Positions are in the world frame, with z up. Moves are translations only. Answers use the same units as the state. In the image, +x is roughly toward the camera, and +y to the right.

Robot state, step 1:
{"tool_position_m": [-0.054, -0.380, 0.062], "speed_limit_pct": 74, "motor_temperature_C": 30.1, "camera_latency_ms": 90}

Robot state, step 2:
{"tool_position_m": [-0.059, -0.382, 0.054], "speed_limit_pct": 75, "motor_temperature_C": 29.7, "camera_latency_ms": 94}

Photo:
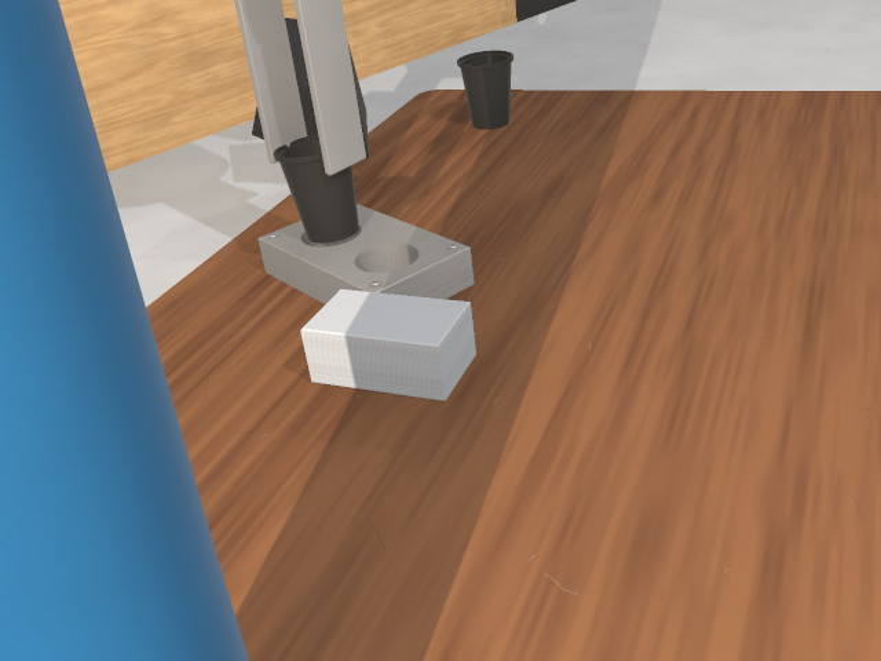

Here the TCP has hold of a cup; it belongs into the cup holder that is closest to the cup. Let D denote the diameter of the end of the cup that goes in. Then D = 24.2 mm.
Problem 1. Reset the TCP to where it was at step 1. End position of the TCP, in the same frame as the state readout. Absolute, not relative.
[-0.054, -0.380, 0.062]
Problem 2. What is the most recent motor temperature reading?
29.7 C
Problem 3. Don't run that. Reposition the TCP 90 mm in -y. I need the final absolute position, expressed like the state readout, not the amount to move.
[-0.059, -0.472, 0.054]
